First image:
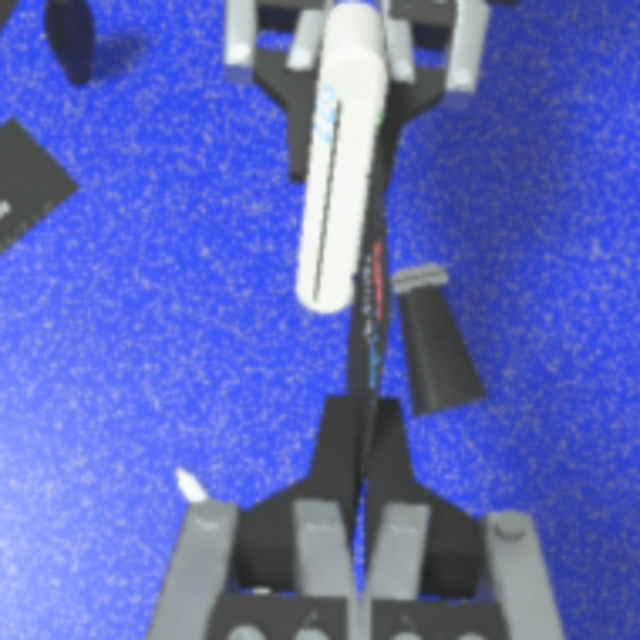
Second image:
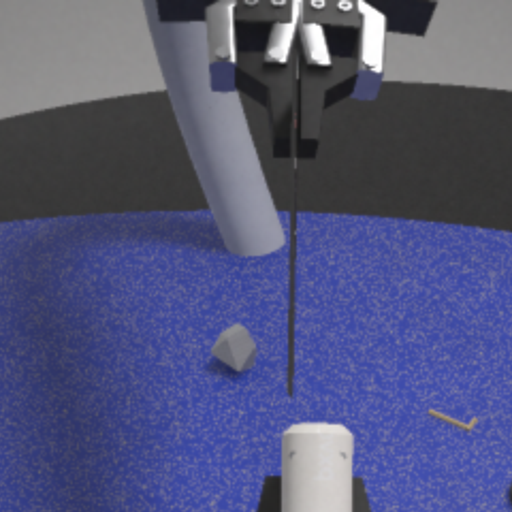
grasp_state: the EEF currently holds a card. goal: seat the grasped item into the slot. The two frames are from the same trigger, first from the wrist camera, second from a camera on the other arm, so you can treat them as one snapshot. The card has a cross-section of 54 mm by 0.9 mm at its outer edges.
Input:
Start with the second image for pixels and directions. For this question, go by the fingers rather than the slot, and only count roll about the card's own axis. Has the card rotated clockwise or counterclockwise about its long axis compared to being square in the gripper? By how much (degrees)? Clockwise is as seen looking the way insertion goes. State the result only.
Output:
Clockwise, 5°
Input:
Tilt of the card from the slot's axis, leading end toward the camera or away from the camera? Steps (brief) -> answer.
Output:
Leading end at (290, 396)
50 mm back along its center line: (294, 213)
If it were straight, that would be at (292, 218)
The difference has a component of 6.5 px toward the camera
At about 1.42 px/mm, that's 6.5 / 1.42 = 4.6 mm
Its back end leans asin(4.6 / 50) = 5° that way, so its leading end points away from the camera
Answer: Away
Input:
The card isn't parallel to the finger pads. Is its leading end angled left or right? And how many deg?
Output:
0°
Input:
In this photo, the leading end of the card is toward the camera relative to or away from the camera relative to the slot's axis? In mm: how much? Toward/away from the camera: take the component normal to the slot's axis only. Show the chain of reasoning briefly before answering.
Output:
The second image: leading end at (290, 396), slot at (323, 434)
The first image: leading end at (362, 237), slot at (326, 206)
Let g be the gap along the axis, d the offset away from the second image's camera, and s the offset to the right in the second image
s ≈ -8.6 mm
In the second image it looks 9.8 mm out along the axis: 1.0 g - 0.06 d = 9.8
In the first image it looks 6.5 mm out along the axis: 0.46 g + 0.89 d - 0.05 s = 6.5
Solving: g = 9.9 mm, d = 1.7 mm
Answer: Away, 1.7 mm
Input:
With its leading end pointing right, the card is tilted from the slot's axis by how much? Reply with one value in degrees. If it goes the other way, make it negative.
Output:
-1
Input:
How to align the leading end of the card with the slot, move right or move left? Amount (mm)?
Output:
Right, 8.6 mm
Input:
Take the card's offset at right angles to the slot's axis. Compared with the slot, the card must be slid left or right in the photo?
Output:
Right
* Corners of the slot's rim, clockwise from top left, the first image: (336, 103), (342, 104), (317, 299), (312, 299)
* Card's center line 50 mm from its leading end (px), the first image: (363, 349)
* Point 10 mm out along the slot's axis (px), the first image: (325, 227)
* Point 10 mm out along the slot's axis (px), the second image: (323, 395)
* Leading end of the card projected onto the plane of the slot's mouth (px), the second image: (290, 434)
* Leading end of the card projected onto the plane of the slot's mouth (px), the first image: (362, 217)
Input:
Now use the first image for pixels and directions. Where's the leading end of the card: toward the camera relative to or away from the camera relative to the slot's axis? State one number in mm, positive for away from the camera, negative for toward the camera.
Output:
+2.5
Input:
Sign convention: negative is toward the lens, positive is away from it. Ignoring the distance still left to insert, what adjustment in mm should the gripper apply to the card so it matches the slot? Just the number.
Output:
-2.5
